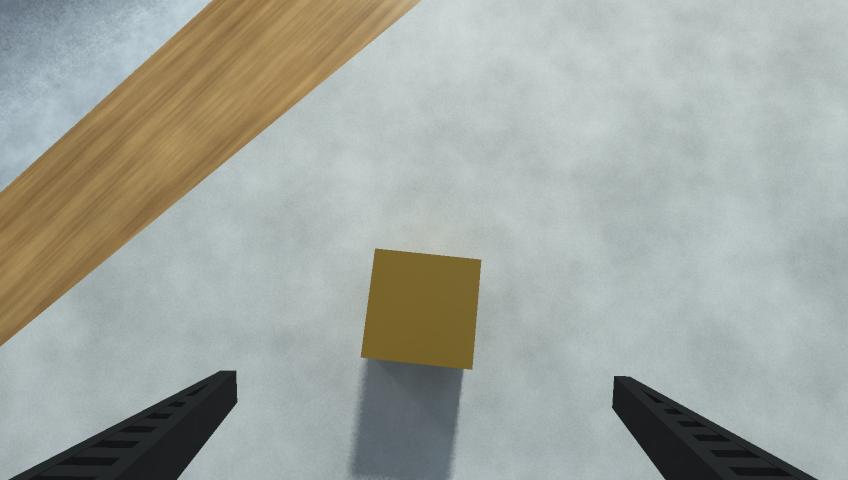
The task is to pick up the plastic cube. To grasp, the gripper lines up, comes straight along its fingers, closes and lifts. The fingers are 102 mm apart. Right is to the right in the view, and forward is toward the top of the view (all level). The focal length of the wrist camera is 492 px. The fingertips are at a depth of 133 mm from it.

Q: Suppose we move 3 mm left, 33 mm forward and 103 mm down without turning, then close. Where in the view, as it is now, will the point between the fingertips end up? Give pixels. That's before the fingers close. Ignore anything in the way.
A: (419, 305)

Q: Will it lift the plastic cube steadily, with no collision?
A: Yes
